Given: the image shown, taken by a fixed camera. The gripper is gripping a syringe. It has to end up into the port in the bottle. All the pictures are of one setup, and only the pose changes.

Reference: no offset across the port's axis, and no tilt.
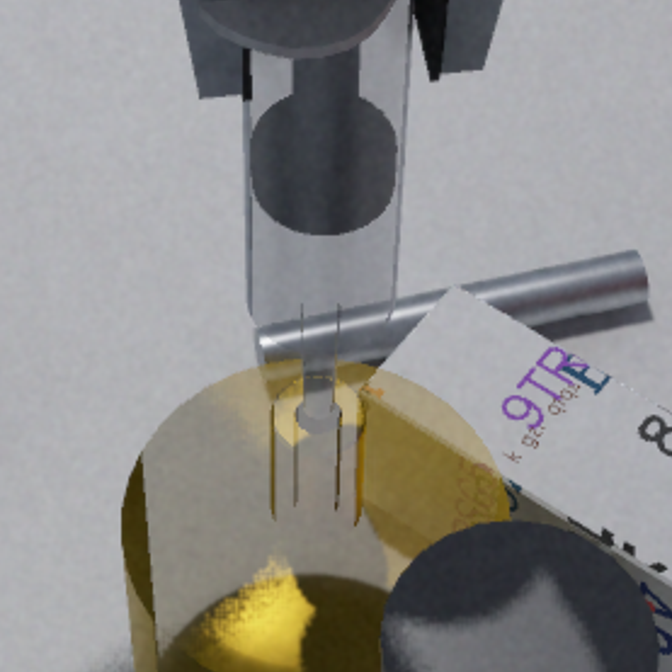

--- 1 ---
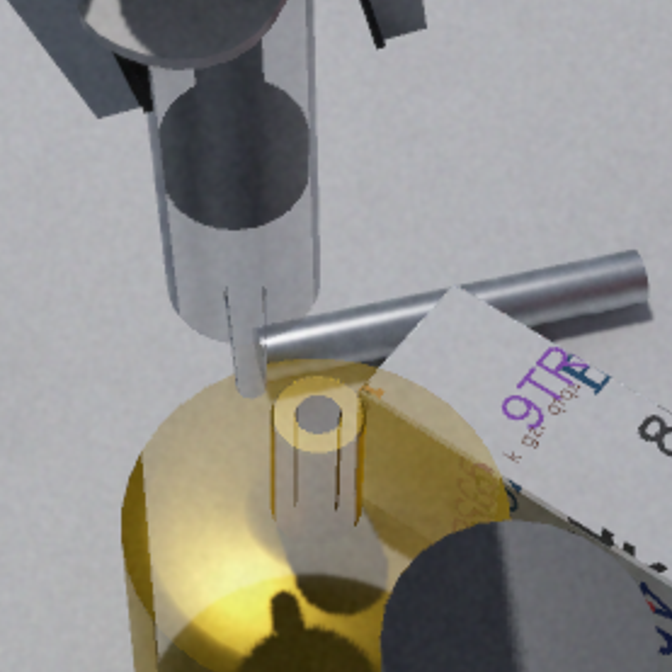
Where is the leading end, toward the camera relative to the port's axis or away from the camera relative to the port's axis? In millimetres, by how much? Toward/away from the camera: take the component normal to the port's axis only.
toward, 1.1 mm
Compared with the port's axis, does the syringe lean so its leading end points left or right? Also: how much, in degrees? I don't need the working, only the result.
right, 1.5°
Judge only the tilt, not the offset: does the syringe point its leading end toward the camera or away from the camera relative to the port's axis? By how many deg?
away, 3.3°
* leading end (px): [251, 385]
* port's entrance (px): [318, 414]
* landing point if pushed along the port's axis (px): [252, 421]

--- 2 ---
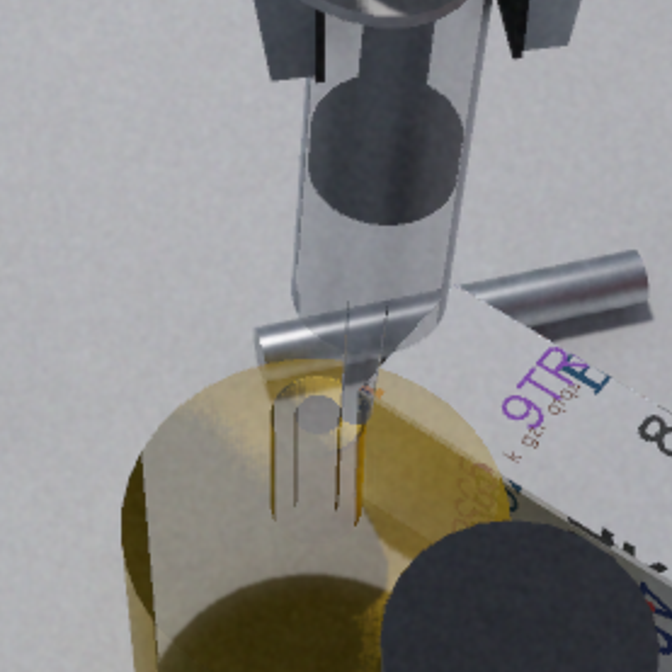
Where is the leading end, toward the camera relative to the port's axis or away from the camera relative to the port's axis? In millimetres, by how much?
toward, 6.9 mm
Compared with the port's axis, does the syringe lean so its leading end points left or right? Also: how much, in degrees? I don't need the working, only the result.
left, 2.2°
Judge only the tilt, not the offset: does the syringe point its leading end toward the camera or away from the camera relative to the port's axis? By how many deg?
toward, 1.3°
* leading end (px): [356, 411]
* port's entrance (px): [318, 414]
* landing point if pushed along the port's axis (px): [353, 462]

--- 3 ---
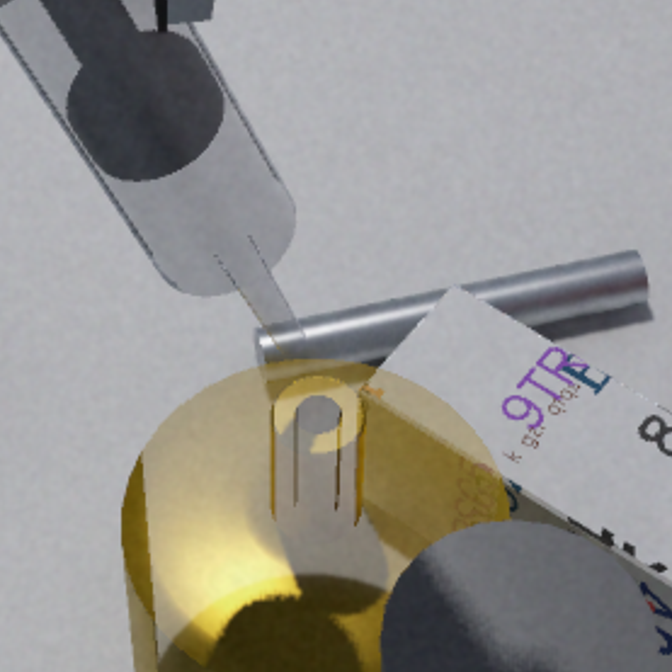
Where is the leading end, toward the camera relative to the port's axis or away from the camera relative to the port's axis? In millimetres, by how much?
away, 2.8 mm
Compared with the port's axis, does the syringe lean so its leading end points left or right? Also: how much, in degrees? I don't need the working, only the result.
right, 19.2°
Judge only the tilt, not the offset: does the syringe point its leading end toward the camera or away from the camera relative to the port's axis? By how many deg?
away, 1.8°
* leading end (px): [291, 340]
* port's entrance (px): [318, 414]
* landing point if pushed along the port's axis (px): [290, 395]

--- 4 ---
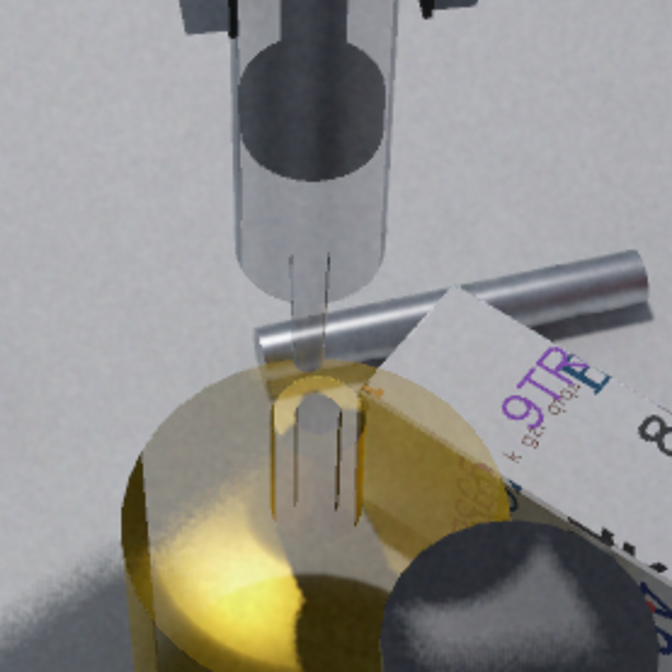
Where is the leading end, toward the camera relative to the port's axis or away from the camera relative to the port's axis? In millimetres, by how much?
away, 4.0 mm
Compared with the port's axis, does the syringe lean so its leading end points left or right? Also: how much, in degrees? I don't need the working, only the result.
0.0°
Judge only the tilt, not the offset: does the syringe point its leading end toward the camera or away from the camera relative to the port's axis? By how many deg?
0.0°
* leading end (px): [308, 359]
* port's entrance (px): [318, 414]
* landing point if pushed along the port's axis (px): [307, 387]

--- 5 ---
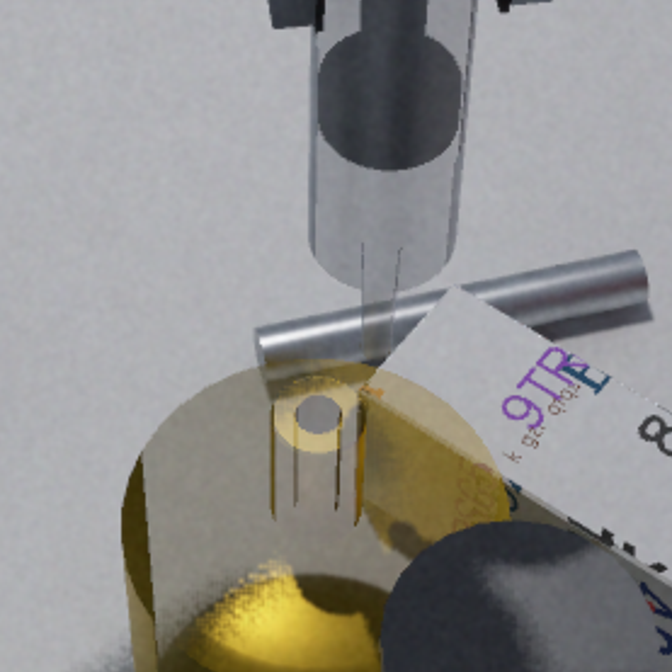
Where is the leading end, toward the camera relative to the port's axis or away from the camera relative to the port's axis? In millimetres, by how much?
away, 7.4 mm
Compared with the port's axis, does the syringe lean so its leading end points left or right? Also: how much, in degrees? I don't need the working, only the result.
0.0°
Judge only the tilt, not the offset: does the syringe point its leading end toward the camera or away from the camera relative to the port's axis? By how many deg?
0.0°
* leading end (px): [375, 348]
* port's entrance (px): [318, 414]
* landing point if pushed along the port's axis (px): [374, 367]
